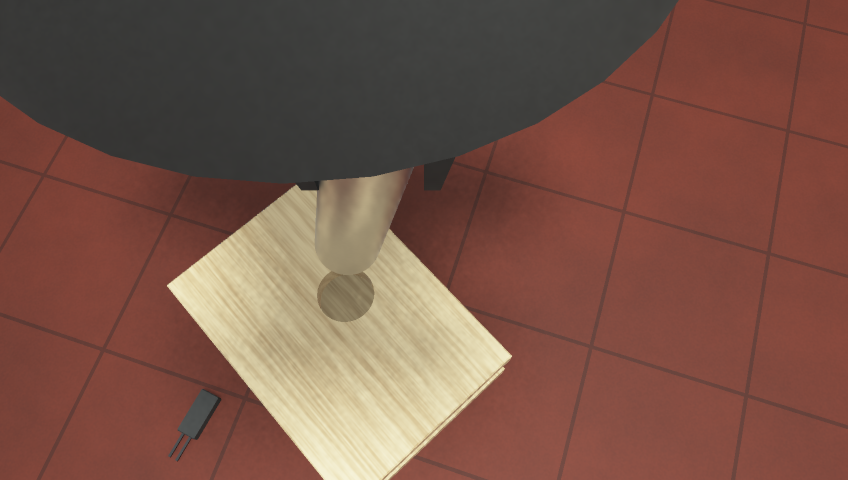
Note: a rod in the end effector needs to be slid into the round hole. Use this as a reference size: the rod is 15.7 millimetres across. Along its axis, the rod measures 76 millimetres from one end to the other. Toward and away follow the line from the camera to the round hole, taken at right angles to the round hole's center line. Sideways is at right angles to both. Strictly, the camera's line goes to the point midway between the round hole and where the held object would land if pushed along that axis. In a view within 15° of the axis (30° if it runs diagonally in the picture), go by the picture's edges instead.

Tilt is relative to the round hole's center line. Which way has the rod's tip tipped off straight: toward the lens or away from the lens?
Away from the lens, by 8°.
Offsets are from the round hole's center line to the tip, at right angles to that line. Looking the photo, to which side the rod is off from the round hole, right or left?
Right
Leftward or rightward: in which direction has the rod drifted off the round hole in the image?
Rightward
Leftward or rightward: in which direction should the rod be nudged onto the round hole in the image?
Leftward
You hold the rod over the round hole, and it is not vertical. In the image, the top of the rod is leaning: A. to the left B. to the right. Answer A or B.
B
